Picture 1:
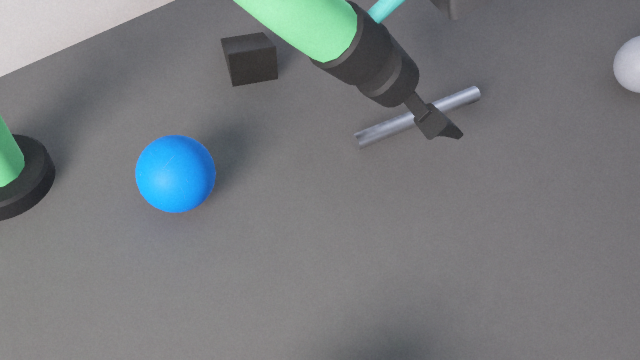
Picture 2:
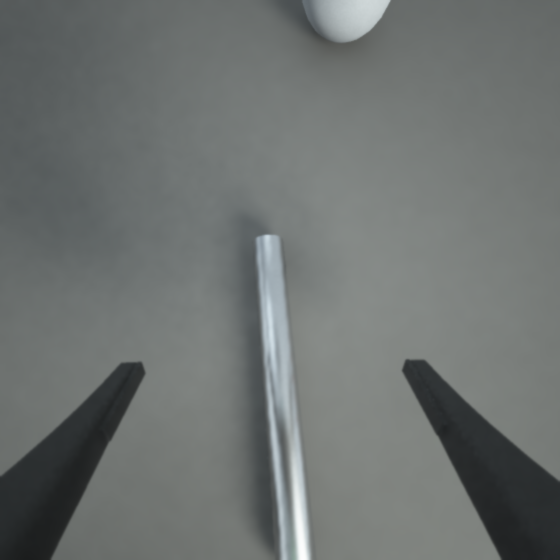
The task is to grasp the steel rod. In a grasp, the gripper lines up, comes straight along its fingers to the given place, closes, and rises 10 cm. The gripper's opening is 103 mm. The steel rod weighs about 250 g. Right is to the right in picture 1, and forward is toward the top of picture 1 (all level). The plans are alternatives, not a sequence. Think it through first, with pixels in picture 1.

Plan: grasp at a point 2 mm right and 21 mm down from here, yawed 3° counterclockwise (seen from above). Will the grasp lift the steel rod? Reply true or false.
Open fingertips: (400, 81) and (457, 145)
Their height above the table: 9 mm
Way in: clear.
The fingers overlap it by 15 mm from their tips.
Width at the pads: 16 mm
Once gripped, the pads press on it head-on.
Weight: about 250 g
Center of mass: (417, 117)
The pads can hold that.
Answer: true

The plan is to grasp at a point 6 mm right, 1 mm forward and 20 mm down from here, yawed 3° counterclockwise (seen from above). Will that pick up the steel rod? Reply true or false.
Open fingertips: (403, 80) and (460, 144)
Their height above the table: 9 mm
Way in: clear.
The fingers overlap it by 14 mm from their tips.
Width at the pads: 16 mm
Once gripped, the pads press on it head-on.
Weight: about 250 g
Center of mass: (417, 117)
The pads can hold that.
Answer: true
